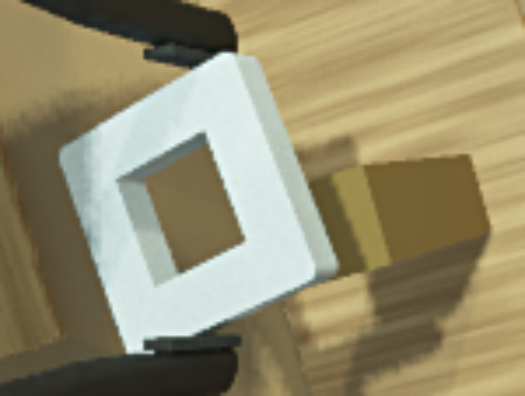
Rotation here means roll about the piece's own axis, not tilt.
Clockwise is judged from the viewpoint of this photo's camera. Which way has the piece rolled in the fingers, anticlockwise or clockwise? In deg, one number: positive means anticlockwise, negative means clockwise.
21.8
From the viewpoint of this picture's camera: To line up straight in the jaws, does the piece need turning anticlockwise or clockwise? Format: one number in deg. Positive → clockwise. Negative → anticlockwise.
21.8
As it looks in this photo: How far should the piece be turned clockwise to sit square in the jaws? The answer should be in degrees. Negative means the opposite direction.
21.8
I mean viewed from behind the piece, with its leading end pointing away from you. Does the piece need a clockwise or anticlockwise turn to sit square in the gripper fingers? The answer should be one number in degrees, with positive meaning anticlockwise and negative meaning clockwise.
-21.8
